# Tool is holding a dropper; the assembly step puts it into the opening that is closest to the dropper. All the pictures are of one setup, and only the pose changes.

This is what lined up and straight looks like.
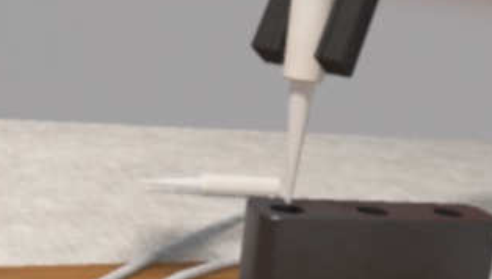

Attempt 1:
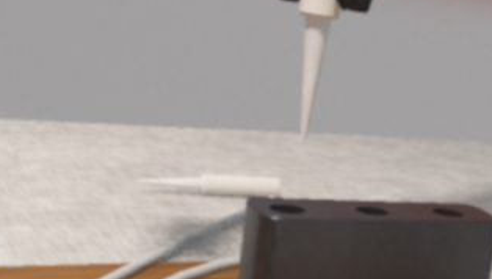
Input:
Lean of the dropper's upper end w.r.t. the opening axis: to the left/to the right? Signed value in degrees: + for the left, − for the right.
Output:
0
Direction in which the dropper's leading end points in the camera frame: [-0.16, 0.97, 0.19]

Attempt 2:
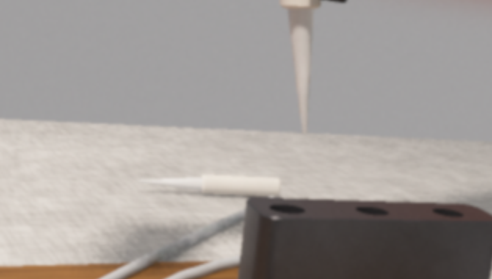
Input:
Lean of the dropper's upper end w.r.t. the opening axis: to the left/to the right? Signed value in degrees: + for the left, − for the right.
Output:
9
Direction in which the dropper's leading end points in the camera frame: [-0.02, 0.96, 0.27]

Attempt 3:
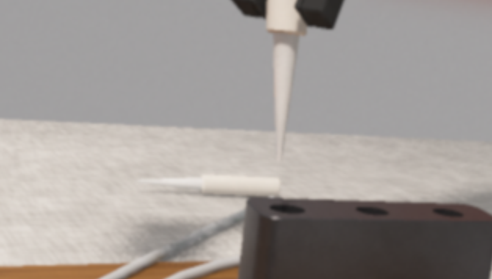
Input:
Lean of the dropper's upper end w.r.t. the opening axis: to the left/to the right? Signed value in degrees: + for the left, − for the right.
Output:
3
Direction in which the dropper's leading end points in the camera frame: [-0.09, 0.99, 0.13]

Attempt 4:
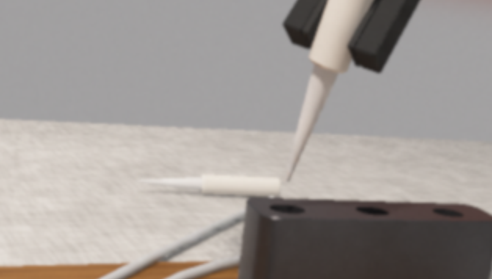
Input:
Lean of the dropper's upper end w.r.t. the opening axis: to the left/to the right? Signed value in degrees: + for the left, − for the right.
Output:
-12
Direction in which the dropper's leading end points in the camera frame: [-0.37, 0.90, 0.25]

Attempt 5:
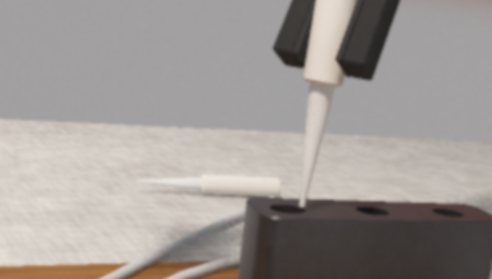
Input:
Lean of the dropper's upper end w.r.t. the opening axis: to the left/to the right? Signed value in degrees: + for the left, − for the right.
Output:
-2
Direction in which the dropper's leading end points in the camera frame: [-0.18, 0.98, 0.10]

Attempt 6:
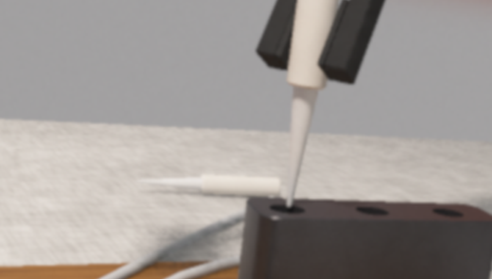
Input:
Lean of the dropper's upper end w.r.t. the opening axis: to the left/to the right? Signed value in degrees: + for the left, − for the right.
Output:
-1
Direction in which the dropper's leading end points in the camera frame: [-0.18, 0.97, 0.19]

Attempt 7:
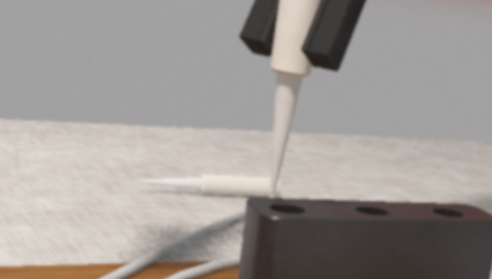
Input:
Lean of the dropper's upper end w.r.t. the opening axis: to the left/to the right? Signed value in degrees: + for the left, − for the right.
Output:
-2
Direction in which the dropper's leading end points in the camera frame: [-0.19, 0.96, 0.19]
